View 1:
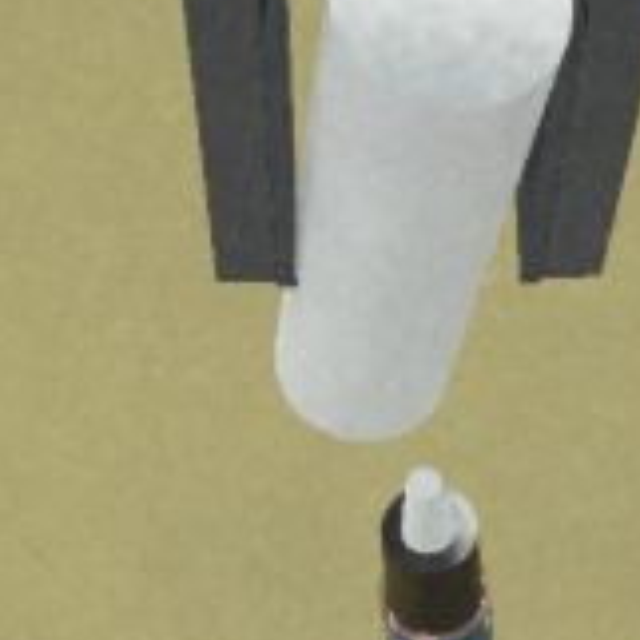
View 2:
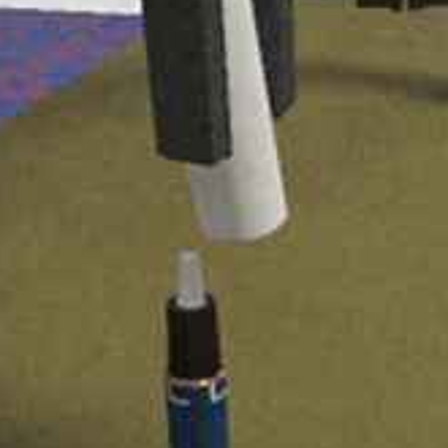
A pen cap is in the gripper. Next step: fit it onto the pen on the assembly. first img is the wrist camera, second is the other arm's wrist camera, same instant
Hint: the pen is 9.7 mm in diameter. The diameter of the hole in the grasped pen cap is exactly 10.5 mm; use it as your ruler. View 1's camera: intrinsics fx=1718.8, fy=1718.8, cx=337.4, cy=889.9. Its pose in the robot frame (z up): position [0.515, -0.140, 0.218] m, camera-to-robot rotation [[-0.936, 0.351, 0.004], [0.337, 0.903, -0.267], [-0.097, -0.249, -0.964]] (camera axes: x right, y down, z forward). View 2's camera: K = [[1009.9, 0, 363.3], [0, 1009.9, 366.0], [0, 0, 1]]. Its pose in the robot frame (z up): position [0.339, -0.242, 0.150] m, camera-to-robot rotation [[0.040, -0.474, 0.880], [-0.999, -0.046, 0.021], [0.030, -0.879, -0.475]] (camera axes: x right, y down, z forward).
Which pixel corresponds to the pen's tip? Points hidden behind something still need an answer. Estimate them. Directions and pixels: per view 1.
[423, 483]
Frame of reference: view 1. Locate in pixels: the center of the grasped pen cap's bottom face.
[361, 362]
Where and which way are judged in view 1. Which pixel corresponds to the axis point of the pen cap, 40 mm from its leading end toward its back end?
[441, 40]
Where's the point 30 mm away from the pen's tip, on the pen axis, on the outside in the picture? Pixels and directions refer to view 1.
[402, 274]
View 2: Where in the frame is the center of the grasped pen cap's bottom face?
[243, 219]
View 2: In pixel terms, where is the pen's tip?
[188, 255]
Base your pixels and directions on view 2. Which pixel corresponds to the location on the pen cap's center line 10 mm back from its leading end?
[232, 165]
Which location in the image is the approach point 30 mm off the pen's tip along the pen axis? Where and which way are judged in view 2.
[178, 74]
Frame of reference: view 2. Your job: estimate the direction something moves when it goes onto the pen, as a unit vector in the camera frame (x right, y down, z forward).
[-0.03, 0.88, 0.48]
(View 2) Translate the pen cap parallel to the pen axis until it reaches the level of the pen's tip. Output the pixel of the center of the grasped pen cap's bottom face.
[244, 253]
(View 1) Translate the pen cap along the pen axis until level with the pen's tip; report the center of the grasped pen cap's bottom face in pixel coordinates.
[367, 400]
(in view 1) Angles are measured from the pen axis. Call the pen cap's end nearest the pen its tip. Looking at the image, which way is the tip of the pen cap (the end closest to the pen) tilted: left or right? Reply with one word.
left
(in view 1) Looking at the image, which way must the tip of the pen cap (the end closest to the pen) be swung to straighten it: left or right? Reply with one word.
right
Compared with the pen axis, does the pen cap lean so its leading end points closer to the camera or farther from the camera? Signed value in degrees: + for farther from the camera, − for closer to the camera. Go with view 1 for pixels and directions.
5
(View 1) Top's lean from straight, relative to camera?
5° toward the camera.
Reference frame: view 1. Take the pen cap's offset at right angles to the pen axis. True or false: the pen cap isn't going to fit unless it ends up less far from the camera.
True
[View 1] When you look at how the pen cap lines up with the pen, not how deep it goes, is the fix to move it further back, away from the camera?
No
